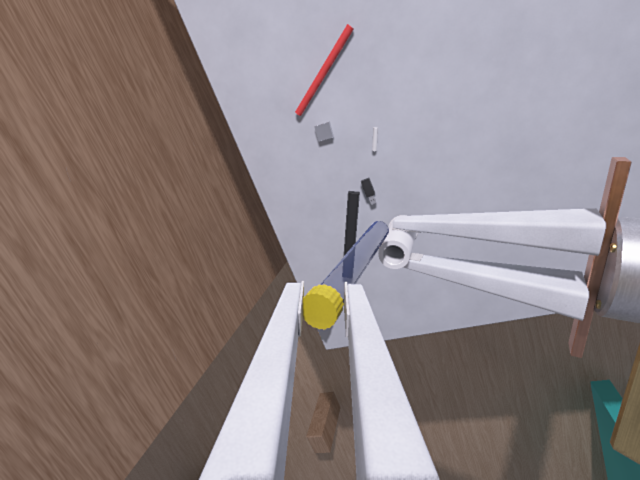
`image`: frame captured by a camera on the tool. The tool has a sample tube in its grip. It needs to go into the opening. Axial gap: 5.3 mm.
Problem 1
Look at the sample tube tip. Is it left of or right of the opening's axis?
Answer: Left
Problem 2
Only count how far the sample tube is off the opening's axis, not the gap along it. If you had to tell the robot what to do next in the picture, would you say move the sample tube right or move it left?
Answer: I'd say move it right.
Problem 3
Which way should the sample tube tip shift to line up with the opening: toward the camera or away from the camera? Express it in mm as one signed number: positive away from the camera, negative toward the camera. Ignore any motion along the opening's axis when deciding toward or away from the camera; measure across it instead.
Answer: 14.7
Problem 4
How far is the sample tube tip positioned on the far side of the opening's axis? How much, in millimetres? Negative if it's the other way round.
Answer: -14.7
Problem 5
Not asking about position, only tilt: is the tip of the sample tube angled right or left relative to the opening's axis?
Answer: Right
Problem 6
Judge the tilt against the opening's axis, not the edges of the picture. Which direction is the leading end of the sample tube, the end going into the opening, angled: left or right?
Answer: right
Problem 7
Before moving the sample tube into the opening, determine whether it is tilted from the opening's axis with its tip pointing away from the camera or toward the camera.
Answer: Away
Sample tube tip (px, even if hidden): (379, 229)
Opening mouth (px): (393, 254)
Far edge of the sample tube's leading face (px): (376, 237)
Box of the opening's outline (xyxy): [383, 245, 404, 264]
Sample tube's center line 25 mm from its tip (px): (369, 242)
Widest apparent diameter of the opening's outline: 21 px
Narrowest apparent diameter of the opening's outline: 19 px
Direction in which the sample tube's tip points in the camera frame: [0.37, -0.32, 0.87]
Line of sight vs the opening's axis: 26°
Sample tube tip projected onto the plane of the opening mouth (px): (381, 226)
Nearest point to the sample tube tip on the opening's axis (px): (392, 258)
